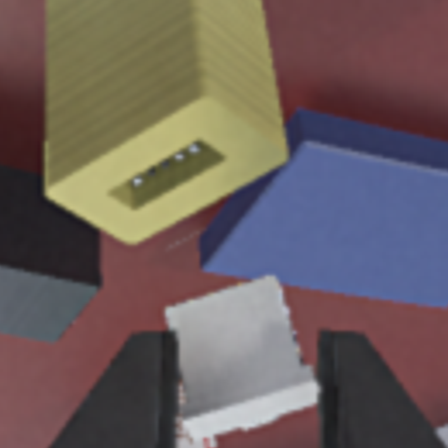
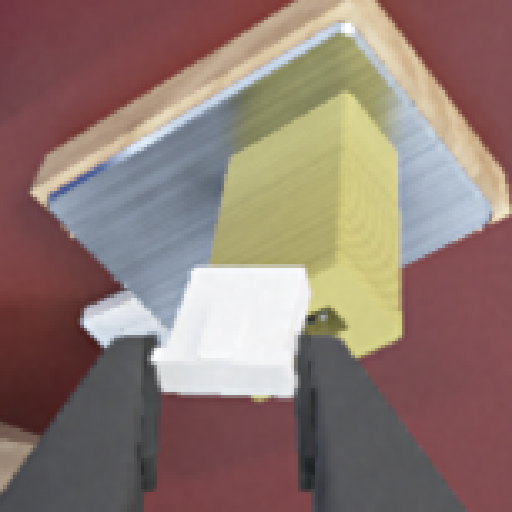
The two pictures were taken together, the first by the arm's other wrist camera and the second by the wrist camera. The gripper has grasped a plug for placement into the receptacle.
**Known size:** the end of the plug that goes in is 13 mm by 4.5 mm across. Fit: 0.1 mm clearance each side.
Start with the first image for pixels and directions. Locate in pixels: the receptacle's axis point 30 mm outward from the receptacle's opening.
(190, 433)

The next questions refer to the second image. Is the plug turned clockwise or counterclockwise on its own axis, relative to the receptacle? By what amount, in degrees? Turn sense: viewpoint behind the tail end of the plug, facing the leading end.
clockwise, 25°

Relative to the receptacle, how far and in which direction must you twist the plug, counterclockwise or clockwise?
Twist it 25° counterclockwise.

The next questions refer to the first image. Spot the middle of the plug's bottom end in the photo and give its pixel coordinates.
(223, 300)

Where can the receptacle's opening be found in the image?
(166, 176)

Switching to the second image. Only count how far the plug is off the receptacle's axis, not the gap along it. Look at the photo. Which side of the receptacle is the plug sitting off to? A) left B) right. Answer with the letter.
A

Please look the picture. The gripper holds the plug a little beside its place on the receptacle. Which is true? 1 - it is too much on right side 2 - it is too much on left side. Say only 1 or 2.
2

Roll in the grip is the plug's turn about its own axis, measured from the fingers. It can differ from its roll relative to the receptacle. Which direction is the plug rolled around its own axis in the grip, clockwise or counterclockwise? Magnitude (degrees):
counterclockwise, 13°

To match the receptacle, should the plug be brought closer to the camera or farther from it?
Farther

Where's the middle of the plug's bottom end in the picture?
(251, 280)

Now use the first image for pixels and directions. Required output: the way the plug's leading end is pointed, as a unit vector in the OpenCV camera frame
[-0.23, -0.61, 0.76]

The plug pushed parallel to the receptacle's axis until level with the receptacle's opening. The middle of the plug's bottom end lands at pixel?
(217, 249)

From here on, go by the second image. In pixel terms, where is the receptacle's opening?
(296, 336)

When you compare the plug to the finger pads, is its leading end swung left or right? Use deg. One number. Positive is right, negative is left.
+13

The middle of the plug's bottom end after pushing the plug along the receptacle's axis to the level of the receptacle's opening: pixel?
(257, 242)

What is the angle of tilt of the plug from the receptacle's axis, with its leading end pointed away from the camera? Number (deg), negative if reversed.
-5

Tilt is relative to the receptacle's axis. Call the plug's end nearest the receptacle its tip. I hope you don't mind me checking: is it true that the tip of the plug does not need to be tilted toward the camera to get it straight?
Yes

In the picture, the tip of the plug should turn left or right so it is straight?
left

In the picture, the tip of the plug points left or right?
right

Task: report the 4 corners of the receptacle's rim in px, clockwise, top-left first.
(243, 345), (329, 304), (350, 327), (265, 367)

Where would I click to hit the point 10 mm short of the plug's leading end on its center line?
(232, 344)
